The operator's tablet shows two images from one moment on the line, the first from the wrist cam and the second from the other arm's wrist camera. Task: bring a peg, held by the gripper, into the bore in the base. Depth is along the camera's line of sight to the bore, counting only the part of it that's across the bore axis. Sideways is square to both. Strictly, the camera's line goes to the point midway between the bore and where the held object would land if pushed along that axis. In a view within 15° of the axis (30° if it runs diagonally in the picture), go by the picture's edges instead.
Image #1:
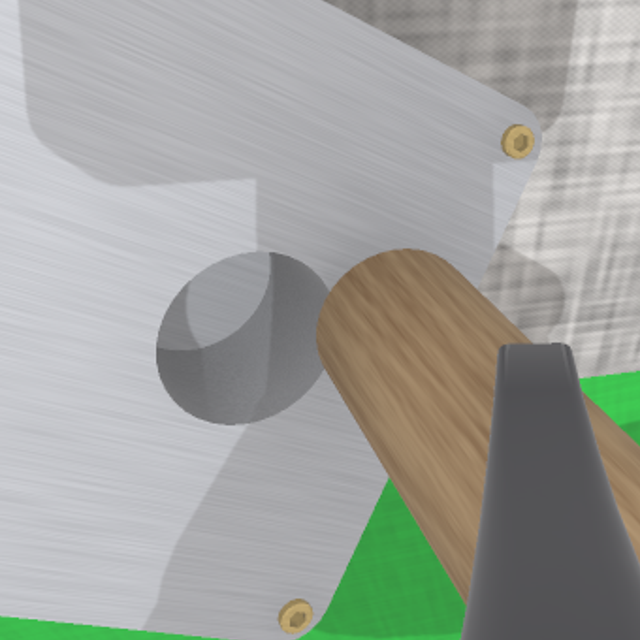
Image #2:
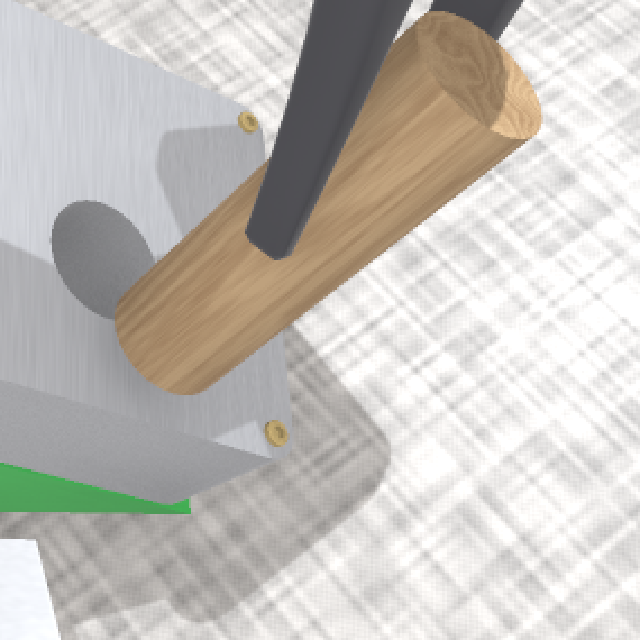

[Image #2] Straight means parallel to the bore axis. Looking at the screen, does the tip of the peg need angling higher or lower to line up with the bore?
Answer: Higher
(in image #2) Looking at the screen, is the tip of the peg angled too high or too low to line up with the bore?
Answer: Too low
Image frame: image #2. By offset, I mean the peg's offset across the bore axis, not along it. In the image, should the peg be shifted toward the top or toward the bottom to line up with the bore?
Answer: Toward the top
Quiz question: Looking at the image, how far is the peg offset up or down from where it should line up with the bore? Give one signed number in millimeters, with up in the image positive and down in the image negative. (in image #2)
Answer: -19.7 mm
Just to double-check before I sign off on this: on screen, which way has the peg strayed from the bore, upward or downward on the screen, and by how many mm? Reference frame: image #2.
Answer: Downward, 19.7 mm
